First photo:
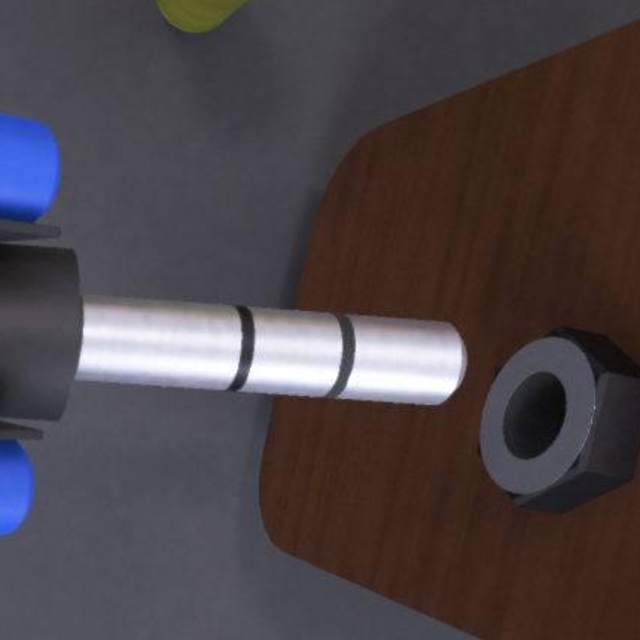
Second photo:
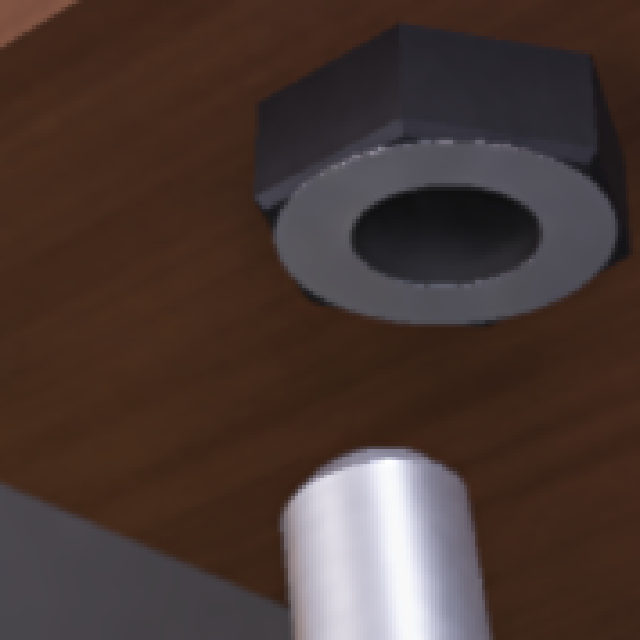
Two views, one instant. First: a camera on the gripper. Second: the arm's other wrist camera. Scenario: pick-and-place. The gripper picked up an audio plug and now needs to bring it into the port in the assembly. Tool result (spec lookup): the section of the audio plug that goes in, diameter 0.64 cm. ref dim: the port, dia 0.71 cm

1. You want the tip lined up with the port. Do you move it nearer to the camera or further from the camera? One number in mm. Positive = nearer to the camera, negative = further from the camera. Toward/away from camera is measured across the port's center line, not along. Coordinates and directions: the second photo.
0.6

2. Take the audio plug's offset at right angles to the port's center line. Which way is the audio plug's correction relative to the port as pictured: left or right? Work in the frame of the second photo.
Right

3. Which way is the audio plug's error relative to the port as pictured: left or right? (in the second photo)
Left

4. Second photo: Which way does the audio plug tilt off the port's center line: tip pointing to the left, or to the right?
Left

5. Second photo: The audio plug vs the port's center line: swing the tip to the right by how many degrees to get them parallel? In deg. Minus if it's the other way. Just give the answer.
7
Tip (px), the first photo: [450, 364]
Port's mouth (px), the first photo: [533, 415]
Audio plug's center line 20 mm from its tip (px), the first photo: [194, 345]
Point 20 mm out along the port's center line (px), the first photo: [299, 367]
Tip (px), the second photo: [371, 482]
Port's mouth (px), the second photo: [446, 235]
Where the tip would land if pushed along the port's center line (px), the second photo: [371, 245]
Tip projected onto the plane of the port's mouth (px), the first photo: [553, 386]
